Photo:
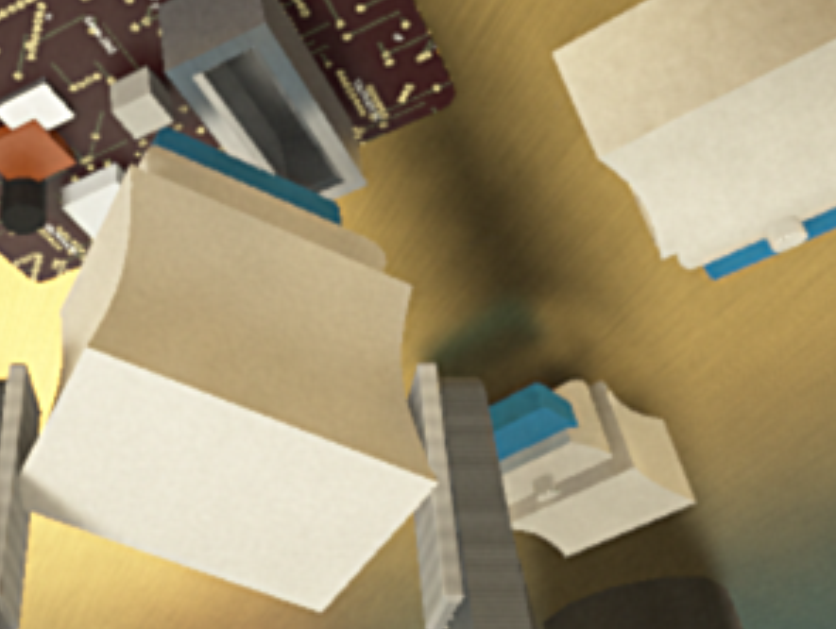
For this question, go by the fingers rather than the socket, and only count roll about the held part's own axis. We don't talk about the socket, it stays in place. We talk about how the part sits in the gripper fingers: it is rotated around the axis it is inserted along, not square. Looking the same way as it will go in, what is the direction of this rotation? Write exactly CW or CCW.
CW
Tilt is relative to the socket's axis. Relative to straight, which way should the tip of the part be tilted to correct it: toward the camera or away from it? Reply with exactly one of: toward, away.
toward
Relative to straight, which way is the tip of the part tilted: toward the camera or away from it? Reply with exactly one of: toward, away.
away
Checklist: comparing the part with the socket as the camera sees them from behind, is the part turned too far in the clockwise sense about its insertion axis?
No
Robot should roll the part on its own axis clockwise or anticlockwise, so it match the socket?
clockwise
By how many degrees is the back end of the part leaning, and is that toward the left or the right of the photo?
6.8°, toward the left.
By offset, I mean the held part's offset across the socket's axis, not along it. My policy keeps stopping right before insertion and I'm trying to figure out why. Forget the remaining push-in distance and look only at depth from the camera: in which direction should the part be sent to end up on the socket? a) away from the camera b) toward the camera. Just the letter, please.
b
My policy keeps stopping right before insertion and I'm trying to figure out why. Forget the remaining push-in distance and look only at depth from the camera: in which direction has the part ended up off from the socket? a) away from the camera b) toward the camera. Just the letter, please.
a
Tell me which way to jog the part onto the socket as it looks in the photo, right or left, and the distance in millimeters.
Right, 5.4 millimeters
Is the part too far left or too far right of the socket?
left
